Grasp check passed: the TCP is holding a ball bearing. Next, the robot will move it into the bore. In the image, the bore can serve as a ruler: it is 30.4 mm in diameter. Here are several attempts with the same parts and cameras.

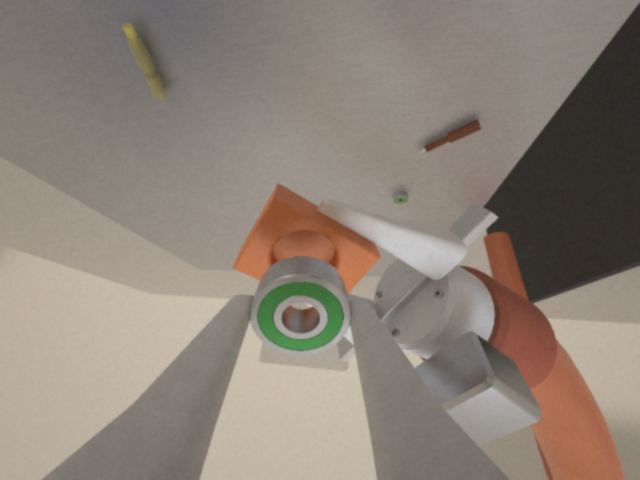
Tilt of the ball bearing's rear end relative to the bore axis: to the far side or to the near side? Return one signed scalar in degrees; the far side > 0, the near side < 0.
-7

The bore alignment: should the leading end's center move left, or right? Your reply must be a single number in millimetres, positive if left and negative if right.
-0.8
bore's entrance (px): [304, 261]

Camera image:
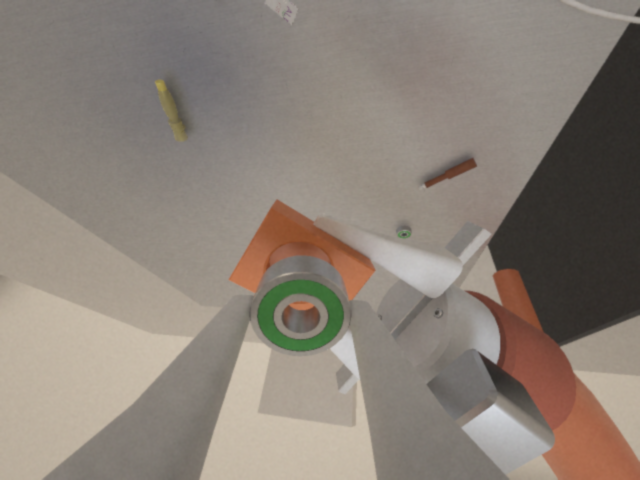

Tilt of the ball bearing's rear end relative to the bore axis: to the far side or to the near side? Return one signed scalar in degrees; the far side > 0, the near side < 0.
0

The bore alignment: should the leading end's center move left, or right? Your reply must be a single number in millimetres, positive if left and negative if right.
1.8
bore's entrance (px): [299, 273]

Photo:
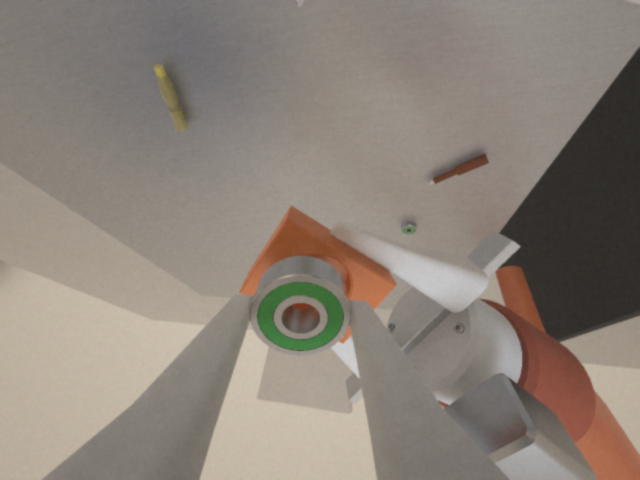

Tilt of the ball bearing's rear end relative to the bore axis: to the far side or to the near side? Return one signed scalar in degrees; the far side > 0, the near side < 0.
0

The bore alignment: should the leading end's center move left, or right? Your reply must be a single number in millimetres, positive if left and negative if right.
-4.8
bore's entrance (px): [315, 287]

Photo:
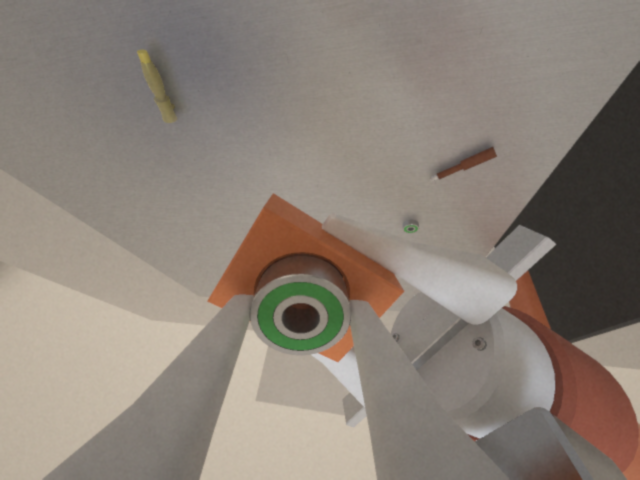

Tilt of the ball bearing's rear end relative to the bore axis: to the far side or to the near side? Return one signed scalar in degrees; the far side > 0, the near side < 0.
0

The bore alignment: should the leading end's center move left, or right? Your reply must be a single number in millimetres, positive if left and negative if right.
0.0
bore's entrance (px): [302, 295]

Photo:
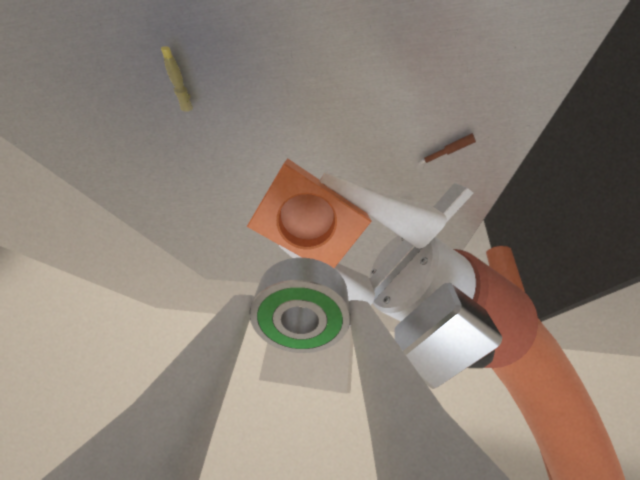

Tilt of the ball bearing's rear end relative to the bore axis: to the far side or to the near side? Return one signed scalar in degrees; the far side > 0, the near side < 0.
4

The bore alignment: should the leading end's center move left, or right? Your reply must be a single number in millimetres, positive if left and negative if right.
0.4
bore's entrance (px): [306, 222]

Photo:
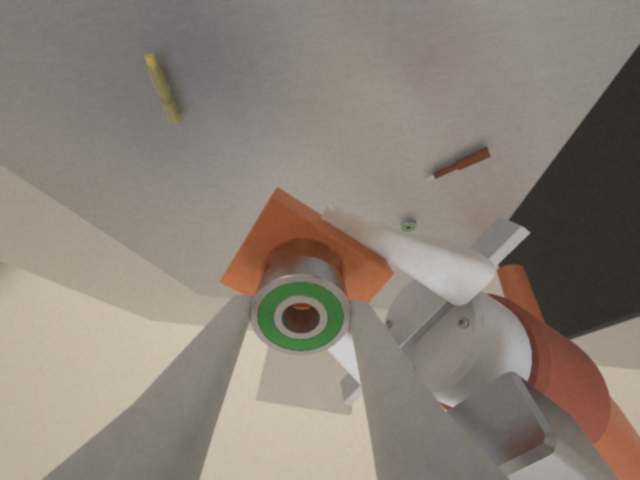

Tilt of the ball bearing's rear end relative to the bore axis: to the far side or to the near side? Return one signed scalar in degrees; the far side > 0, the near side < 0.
0

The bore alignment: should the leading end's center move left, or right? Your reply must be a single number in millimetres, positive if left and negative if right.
0.0
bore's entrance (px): [303, 277]

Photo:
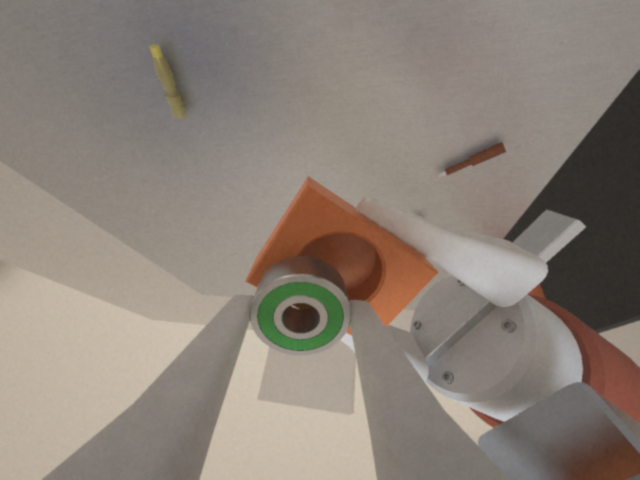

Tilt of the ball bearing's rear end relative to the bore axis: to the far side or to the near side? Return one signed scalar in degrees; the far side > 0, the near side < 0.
0

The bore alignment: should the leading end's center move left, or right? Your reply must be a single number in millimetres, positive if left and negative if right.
-12.9
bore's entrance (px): [339, 275]

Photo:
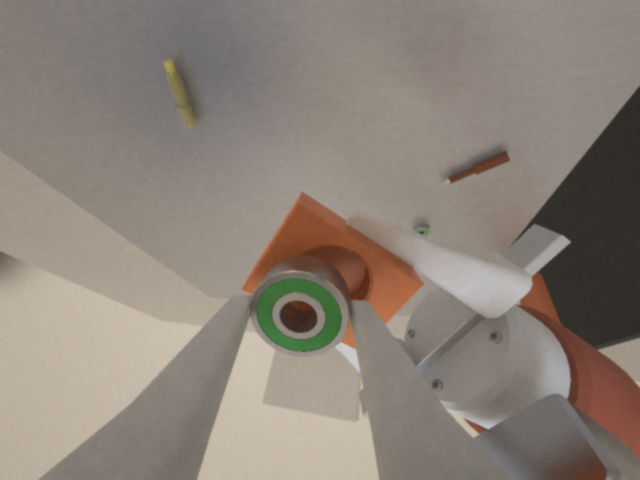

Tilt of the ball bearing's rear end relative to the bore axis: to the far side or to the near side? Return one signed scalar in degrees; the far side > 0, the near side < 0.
-3

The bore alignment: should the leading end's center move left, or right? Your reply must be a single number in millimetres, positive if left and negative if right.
-8.4
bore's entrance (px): [328, 285]
